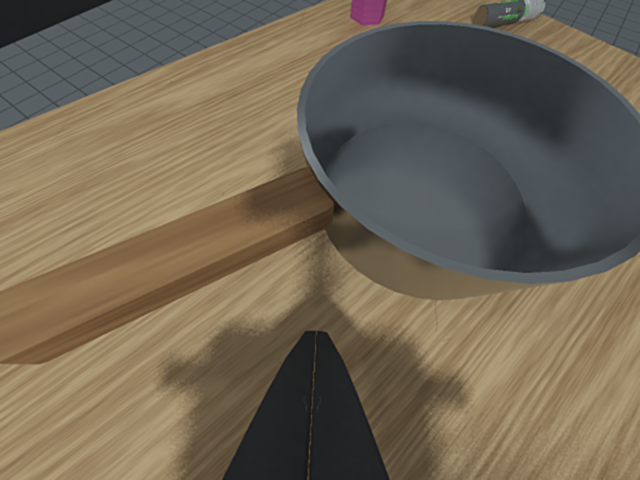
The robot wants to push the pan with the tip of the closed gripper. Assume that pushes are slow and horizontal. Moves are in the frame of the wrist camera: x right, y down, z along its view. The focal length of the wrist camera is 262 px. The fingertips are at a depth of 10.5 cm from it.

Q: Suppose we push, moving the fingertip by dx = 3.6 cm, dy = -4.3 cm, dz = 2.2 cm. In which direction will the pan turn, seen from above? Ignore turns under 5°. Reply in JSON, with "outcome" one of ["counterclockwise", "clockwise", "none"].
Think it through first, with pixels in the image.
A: The push goes from (315, 336) to (390, 231).
In the image, it goes mostly up.
The center of mass is at (425, 177). Projected to the push's height, it's at (429, 172).
The push's line passes through the center of mass.
Pushing up, through the center of mass, slides it with almost no turn.
Answer: {"outcome": "none"}

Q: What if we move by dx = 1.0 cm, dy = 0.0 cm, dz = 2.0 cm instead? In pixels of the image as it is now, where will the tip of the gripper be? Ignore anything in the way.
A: (337, 320)

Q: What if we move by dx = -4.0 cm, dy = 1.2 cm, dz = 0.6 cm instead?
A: (220, 359)

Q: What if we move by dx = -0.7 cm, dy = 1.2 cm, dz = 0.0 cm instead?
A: (299, 365)

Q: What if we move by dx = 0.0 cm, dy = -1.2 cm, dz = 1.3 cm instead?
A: (316, 298)
